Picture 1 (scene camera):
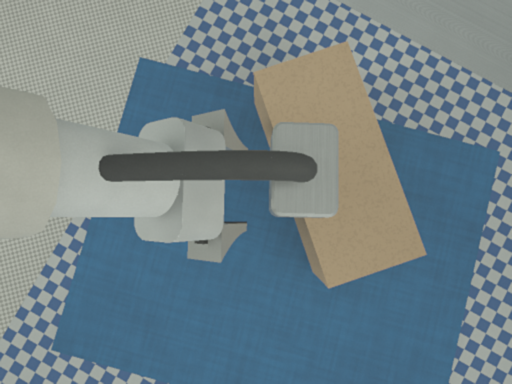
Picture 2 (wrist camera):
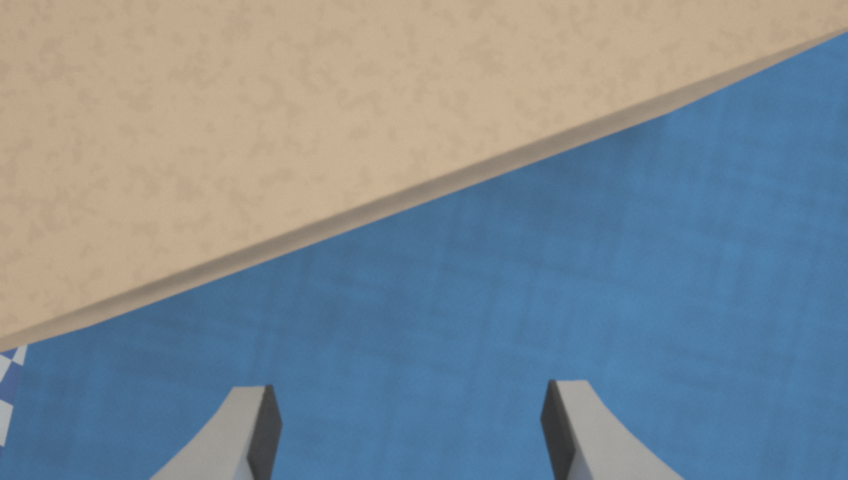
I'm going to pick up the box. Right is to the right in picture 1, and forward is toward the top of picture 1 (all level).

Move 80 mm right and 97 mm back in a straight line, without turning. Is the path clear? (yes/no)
no
